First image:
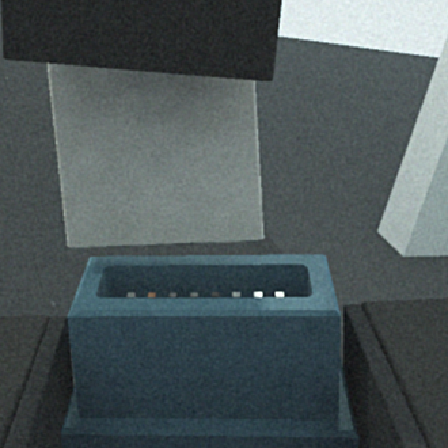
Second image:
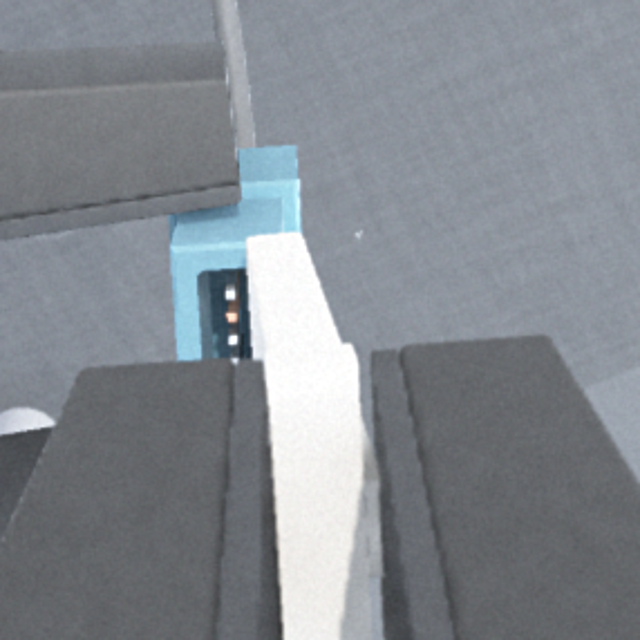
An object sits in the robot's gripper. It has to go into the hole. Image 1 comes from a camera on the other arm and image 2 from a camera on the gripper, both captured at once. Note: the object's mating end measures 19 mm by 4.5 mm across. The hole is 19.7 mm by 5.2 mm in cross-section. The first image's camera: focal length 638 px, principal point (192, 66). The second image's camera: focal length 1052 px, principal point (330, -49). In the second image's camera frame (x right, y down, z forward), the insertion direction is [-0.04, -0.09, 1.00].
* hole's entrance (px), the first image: (204, 280)
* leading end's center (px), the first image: (166, 236)
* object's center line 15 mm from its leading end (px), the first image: (154, 88)
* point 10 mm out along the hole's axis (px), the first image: (199, 183)
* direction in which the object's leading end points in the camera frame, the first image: [0.07, 0.98, 0.17]
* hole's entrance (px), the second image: (234, 382)
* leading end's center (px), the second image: (280, 348)
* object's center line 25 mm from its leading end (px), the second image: (320, 531)
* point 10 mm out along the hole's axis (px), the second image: (228, 449)
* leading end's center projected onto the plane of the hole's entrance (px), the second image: (280, 336)
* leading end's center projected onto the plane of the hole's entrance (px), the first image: (168, 256)
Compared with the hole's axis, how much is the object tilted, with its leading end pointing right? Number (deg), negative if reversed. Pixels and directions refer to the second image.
-5.5
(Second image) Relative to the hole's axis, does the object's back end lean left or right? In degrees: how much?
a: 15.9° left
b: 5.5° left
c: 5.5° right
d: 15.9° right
c
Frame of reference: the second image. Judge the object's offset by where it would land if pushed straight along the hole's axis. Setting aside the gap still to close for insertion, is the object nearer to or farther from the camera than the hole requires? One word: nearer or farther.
nearer
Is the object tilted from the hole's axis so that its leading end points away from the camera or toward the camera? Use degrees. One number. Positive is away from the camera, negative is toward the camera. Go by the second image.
2.5
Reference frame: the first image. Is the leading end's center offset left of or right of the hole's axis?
left
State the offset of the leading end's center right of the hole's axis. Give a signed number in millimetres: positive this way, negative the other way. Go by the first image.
-3.3
